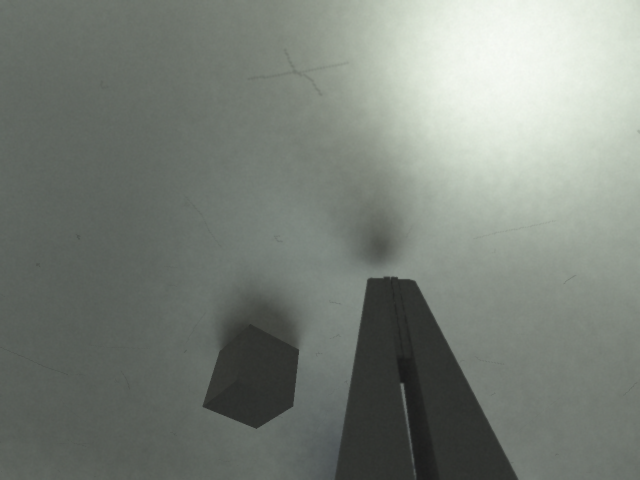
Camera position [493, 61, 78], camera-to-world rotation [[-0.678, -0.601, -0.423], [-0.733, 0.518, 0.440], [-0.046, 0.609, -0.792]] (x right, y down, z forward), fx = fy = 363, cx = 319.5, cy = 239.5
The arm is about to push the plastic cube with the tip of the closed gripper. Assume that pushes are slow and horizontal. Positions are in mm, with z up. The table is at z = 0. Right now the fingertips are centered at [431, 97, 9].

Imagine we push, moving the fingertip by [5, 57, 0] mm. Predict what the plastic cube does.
It slides, and turns counterclockwise by about 40° (seen from above).
